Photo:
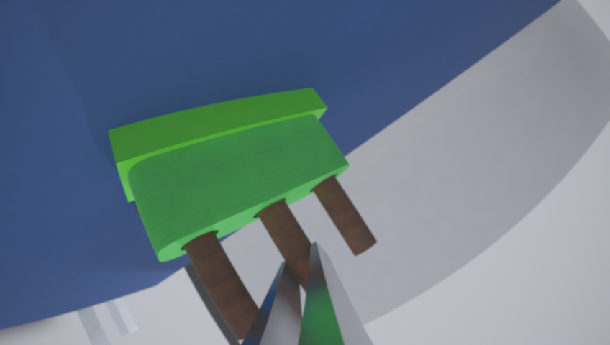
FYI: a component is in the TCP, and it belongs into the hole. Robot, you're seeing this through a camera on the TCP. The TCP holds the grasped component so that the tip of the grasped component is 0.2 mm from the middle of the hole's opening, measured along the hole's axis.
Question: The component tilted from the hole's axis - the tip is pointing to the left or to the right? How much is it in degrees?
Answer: 0°
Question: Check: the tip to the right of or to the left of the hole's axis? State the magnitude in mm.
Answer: Right, 0.8 mm
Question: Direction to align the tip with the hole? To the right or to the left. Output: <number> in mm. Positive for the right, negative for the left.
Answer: -0.8
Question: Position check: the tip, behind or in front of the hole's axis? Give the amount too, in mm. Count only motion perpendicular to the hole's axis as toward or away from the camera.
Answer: Can't tell exactly from this view: probably between 5.0 mm in front and 9.0 mm behind. I'd look again from closer, or from another side.
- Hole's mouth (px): (269, 208)
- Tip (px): (271, 208)
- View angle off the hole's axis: 80°
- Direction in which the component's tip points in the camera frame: [-0.53, -0.82, 0.22]
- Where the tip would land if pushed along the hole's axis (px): (271, 207)
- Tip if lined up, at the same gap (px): (270, 208)
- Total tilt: 0°
